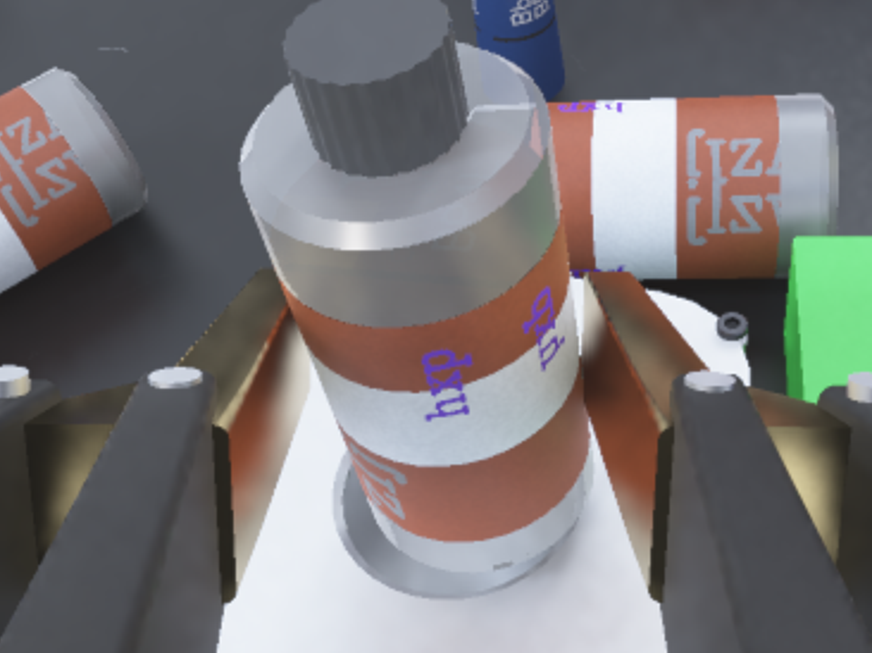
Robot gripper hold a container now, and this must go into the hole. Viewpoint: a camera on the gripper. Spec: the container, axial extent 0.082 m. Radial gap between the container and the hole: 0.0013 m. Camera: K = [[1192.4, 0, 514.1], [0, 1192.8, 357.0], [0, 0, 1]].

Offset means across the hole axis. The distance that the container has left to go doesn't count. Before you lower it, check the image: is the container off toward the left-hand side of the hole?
No
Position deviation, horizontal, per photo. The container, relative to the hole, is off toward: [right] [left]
Right
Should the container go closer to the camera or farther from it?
Farther
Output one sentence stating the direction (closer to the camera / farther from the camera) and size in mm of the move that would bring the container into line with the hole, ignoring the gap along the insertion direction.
Move it 2.1 mm farther from the camera.
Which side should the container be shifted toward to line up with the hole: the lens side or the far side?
the far side
